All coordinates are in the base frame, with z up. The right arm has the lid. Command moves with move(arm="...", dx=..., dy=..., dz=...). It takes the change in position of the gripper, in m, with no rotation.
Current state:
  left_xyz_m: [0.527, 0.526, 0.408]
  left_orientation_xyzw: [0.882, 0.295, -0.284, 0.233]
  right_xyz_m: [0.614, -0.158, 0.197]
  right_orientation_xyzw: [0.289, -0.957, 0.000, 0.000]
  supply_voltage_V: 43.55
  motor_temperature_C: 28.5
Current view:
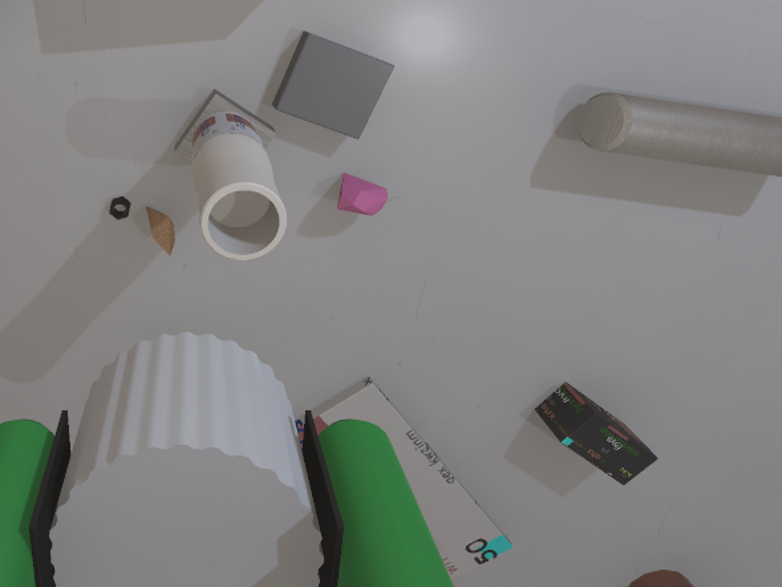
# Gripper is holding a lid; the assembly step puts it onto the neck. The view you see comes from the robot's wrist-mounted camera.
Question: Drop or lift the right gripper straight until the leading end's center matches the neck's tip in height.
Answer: move(arm="right", dx=0.000, dy=0.000, dz=-0.076)
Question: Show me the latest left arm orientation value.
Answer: [0.882, 0.295, -0.284, 0.233]
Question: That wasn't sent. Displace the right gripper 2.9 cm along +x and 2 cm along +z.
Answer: move(arm="right", dx=0.029, dy=0.000, dz=0.020)
